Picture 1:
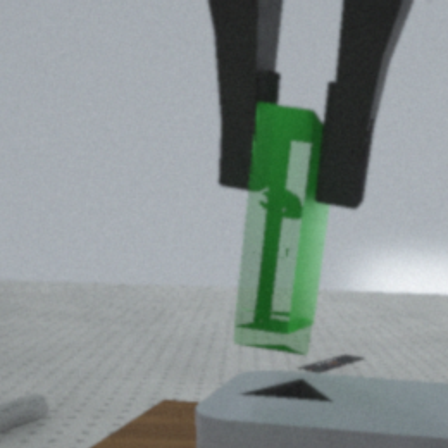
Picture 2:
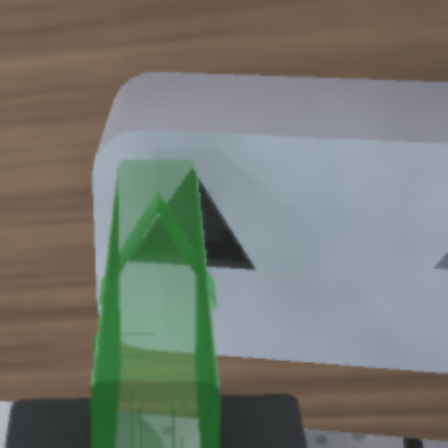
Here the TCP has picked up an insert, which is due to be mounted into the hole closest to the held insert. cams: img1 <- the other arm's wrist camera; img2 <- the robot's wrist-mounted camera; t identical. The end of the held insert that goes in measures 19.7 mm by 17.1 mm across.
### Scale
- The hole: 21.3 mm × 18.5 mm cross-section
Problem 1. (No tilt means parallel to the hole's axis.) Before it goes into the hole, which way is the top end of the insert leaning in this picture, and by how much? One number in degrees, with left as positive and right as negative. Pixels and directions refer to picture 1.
-6°

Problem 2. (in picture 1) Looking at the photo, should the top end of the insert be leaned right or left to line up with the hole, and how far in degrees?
Left, 6°

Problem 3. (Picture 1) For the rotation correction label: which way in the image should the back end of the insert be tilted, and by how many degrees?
Left, 6°

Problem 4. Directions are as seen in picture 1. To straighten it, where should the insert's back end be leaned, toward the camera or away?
It should be leaned toward the camera.

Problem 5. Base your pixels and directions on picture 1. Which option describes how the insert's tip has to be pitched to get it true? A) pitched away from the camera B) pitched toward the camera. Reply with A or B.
A

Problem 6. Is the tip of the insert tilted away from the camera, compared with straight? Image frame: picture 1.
No

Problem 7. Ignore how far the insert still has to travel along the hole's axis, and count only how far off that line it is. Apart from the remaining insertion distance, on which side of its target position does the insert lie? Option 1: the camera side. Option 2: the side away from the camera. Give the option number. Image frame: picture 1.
2

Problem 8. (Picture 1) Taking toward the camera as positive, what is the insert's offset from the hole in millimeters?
-5 mm

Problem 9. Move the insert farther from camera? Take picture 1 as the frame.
No

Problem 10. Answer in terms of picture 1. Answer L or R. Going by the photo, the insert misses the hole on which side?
L

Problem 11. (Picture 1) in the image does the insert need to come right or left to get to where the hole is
right

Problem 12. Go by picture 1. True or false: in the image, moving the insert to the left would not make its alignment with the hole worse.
False
